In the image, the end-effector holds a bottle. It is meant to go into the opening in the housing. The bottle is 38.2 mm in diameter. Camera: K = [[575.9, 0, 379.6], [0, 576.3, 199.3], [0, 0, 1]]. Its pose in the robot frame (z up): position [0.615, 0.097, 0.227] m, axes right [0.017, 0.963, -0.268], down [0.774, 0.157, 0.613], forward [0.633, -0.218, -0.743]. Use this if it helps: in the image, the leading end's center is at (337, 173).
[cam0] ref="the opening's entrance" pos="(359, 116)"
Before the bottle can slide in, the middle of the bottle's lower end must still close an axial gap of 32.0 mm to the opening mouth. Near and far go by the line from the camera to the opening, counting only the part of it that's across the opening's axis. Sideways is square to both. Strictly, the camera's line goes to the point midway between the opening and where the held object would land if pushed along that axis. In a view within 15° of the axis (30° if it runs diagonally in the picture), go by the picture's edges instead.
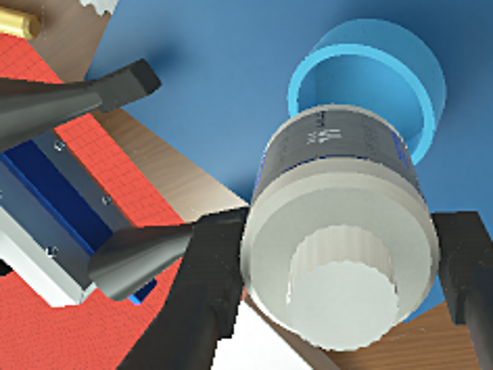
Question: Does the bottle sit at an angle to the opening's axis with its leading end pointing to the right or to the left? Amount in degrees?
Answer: left, 12.2°

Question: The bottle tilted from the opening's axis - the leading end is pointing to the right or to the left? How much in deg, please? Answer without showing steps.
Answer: left, 12.2°

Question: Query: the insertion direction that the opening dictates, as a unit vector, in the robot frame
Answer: [0.00, 0.00, -1.00]

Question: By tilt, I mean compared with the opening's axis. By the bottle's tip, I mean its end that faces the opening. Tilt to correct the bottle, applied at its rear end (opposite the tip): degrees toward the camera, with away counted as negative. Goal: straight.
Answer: -20.7°

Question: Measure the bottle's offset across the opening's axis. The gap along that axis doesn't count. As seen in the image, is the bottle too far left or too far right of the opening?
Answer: Too far right

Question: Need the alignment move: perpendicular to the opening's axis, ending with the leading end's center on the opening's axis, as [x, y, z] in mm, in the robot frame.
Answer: [2.4, -4.1, 0.0]

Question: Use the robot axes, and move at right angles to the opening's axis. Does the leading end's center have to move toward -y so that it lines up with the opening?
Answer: yes

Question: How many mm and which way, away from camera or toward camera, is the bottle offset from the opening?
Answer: 4 mm toward the camera.

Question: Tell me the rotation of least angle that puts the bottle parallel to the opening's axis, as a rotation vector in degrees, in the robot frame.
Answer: [20, 12, 0]
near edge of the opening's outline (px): (387, 65)
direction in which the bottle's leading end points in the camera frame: [-0.08, -0.45, 0.89]
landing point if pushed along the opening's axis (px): (372, 111)
